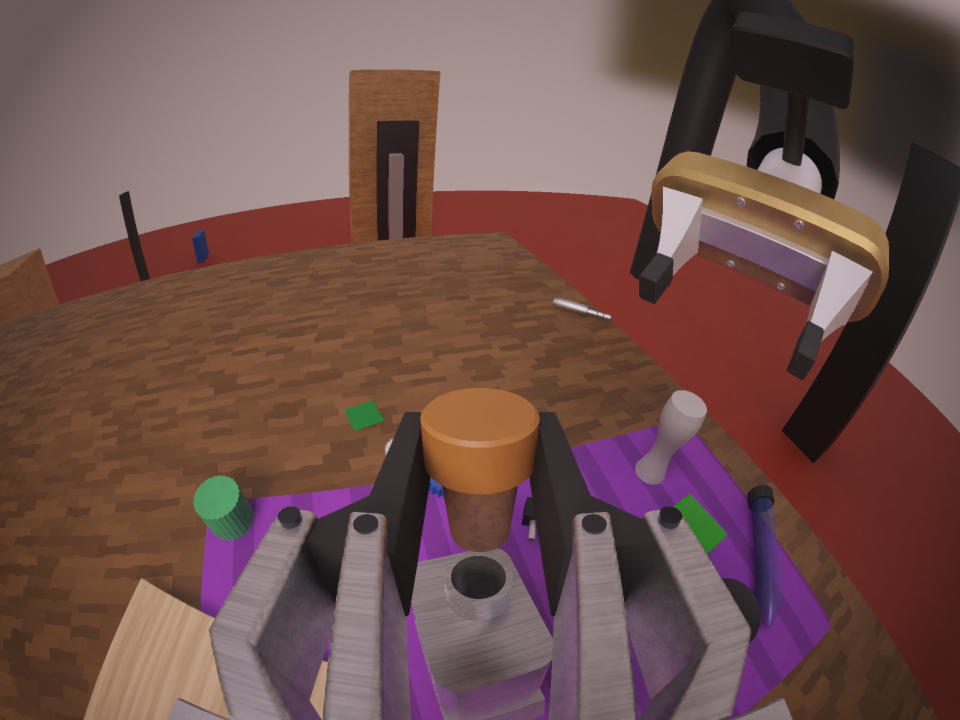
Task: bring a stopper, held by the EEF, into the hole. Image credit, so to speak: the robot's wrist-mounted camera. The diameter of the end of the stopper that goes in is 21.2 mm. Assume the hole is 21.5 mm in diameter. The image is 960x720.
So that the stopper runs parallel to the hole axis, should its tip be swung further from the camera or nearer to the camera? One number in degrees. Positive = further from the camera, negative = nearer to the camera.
3
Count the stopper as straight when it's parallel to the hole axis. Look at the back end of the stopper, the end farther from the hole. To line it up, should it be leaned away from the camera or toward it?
Toward it
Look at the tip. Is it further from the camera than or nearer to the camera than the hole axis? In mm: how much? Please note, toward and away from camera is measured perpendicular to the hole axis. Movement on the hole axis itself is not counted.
9 mm nearer
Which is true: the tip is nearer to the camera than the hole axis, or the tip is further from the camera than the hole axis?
nearer
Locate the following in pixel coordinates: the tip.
(479, 530)
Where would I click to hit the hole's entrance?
(478, 576)
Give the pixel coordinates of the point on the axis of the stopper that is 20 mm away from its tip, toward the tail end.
(479, 480)
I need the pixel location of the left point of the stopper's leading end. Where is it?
(450, 530)
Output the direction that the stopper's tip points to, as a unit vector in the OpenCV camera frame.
[0.00, 0.93, 0.36]
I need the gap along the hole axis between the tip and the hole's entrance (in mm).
39
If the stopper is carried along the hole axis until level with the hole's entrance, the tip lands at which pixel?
(478, 596)
